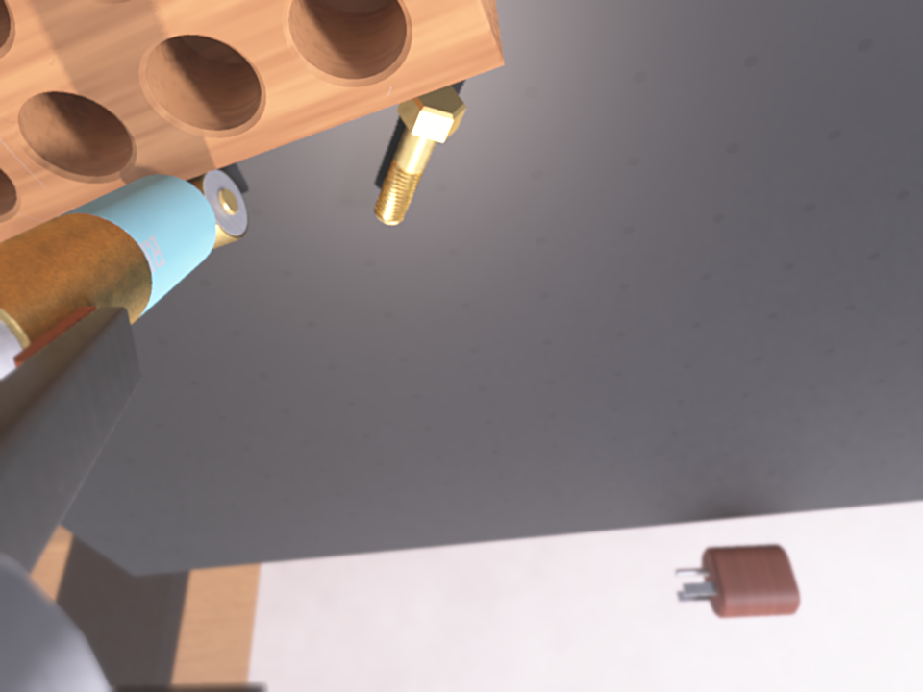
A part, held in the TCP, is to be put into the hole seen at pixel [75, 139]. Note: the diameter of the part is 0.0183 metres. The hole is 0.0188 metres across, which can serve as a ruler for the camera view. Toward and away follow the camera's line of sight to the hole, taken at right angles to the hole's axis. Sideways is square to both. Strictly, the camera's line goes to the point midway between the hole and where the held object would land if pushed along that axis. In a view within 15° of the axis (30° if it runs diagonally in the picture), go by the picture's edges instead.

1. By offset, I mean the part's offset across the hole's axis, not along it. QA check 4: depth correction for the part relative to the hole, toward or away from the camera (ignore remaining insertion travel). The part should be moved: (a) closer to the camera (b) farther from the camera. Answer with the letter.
a
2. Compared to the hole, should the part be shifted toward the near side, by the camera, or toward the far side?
Toward the near side, 4.2 mm.
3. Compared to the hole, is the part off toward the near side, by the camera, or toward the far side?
Toward the far side, 4.2 mm.
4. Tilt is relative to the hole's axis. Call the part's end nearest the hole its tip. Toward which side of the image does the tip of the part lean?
Right
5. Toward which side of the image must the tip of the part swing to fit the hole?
Left
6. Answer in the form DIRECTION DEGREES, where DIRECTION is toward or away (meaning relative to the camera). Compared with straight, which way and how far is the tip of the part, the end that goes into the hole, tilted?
away 26
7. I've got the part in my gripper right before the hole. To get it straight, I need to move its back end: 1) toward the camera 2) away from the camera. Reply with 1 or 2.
2
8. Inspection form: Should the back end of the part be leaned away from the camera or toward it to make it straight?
The back end should be leaned 26° away from the camera.
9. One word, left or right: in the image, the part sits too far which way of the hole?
right
